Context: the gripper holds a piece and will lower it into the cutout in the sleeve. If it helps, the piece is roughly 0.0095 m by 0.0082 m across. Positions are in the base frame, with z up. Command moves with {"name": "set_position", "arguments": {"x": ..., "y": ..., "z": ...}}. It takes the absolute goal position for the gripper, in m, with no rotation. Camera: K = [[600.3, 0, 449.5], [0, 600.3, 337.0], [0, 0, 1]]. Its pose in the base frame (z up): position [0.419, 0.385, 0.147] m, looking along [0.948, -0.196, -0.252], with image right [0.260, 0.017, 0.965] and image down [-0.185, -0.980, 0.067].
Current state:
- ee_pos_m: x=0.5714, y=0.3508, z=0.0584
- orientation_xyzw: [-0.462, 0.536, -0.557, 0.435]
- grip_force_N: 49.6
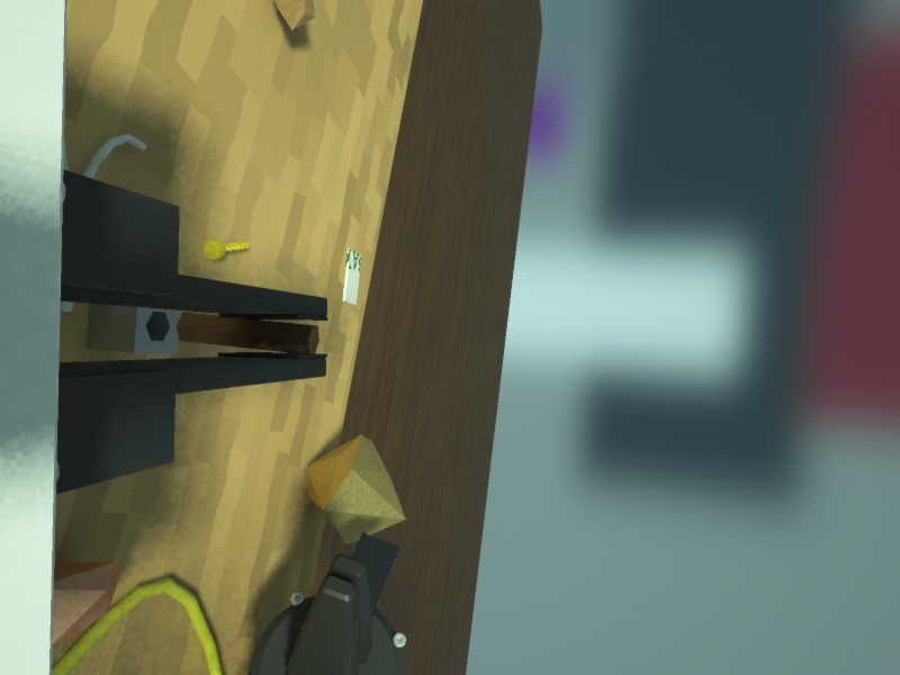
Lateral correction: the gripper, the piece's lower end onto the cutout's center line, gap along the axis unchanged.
{"name": "set_position", "arguments": {"x": 0.5742, "y": 0.3497, "z": 0.0584}}

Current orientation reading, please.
[-0.462, 0.536, -0.557, 0.435]
